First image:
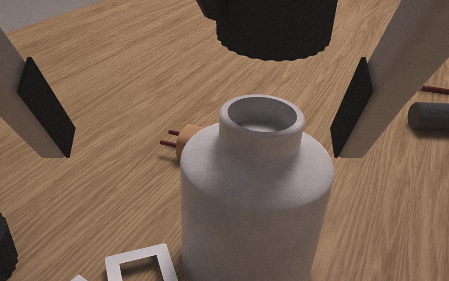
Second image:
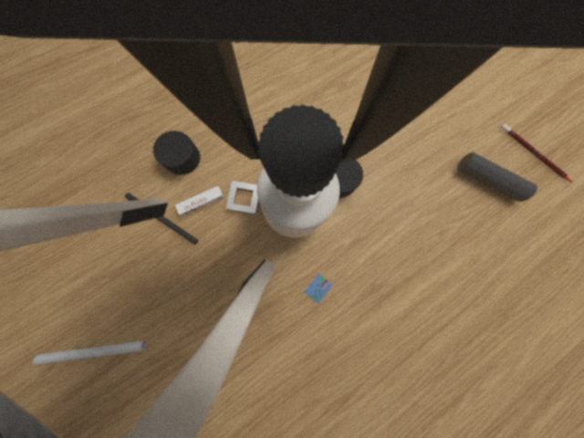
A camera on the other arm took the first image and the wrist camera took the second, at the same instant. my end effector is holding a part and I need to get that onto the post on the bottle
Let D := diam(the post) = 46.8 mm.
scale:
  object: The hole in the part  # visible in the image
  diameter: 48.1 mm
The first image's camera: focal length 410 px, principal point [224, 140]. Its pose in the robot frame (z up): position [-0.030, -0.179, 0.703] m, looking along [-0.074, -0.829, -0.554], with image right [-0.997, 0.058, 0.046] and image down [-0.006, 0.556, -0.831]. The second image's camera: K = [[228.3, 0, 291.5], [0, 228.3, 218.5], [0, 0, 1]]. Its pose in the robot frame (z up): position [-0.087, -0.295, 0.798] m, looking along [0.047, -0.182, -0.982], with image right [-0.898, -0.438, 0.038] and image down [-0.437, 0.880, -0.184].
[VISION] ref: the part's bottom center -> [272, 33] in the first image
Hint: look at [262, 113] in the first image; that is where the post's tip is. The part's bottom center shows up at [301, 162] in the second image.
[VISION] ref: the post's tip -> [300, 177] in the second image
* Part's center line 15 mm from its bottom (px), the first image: [275, 2]
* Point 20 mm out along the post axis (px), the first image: [265, 79]
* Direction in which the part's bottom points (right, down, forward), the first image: [0.00, 0.77, 0.63]
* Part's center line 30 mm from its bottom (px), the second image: [300, 145]
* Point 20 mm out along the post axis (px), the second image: [302, 169]
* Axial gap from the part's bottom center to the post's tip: 47.0 mm
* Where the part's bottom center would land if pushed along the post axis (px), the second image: [297, 183]
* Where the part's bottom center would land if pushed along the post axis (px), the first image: [263, 119]
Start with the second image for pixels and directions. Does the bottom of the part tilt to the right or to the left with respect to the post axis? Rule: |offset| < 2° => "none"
Right
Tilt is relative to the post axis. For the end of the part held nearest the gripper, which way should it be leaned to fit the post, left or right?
right
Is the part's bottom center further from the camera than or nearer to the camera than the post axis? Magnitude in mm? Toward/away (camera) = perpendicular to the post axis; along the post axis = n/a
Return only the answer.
Nearer, 6.5 mm
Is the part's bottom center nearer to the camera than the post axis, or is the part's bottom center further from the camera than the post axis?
Nearer
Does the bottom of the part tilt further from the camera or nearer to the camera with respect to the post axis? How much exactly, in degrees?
Further, 5°
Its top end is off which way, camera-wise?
Toward the camera.
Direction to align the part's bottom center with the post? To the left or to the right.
Right
